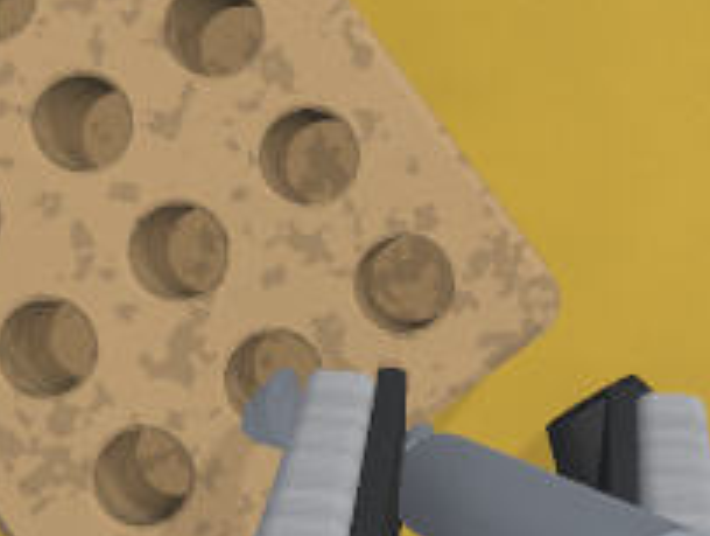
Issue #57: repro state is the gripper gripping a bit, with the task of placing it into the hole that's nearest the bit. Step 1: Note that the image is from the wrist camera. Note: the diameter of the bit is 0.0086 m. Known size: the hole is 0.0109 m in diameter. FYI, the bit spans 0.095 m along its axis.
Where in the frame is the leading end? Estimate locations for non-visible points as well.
(270, 402)
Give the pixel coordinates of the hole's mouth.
(271, 381)
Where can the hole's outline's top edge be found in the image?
(271, 333)
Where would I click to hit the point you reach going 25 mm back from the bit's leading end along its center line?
(338, 435)
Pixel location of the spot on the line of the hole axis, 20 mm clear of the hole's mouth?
(243, 399)
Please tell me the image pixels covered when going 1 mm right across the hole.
8.9
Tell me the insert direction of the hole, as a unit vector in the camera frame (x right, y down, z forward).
[-0.06, 0.03, 1.00]
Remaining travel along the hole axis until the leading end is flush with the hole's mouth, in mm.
Can't tell exactly from nearly end-on: roughly 0 to 19 mm. A look from the side would settle it.
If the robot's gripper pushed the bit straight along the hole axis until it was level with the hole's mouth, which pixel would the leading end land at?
(280, 394)
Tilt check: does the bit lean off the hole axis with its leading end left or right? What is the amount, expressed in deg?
left, 23°
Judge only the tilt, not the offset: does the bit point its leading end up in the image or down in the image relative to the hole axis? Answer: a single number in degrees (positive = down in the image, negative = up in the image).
-2
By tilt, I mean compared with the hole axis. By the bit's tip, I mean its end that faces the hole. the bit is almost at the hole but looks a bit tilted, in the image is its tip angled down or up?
its tip is angled up.
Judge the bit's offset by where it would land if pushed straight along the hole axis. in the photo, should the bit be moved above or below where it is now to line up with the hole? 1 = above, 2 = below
1
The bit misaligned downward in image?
Yes
